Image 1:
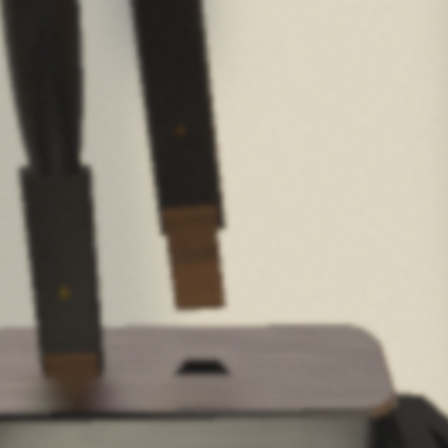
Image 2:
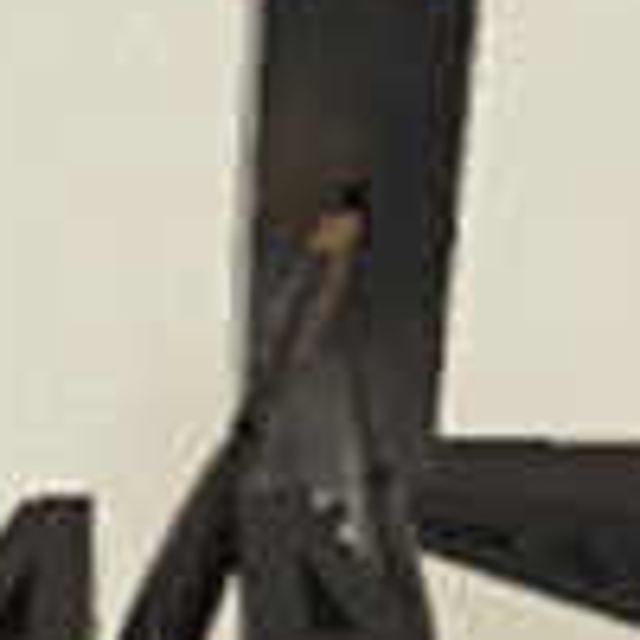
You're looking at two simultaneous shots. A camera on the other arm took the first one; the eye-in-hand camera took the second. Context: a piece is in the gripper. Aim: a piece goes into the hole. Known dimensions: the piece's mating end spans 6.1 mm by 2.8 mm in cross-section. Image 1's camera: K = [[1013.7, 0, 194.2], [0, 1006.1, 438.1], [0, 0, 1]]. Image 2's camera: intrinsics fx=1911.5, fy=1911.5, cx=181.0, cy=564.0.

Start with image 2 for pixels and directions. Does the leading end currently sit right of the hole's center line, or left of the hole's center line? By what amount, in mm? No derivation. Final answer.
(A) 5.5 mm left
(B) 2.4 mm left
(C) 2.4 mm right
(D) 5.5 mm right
B

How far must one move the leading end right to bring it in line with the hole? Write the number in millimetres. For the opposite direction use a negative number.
2.4

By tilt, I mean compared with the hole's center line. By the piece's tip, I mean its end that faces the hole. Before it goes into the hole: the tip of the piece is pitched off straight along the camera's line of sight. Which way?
Toward the lens

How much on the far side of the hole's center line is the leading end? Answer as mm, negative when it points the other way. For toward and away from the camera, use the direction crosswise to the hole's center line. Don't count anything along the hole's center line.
-0.7

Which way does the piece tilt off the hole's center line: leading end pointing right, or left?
Right

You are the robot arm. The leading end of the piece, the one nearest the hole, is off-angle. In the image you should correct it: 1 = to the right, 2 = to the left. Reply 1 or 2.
2

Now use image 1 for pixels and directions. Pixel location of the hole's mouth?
(202, 367)

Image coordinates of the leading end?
(202, 307)

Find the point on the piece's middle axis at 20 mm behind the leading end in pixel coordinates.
(181, 132)

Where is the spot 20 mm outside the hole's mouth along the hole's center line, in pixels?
(203, 215)

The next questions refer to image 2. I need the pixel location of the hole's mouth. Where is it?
(358, 211)

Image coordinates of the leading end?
(336, 239)

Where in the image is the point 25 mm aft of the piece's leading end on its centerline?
(269, 393)

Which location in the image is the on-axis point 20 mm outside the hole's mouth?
(381, 303)

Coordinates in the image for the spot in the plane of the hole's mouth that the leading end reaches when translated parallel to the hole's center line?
(330, 210)

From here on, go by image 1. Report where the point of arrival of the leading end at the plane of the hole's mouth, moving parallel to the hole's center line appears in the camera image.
(201, 355)

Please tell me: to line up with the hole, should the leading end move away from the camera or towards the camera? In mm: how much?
2.5 mm towards

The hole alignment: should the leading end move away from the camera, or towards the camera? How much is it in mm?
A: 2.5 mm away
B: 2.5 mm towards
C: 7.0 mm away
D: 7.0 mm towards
B
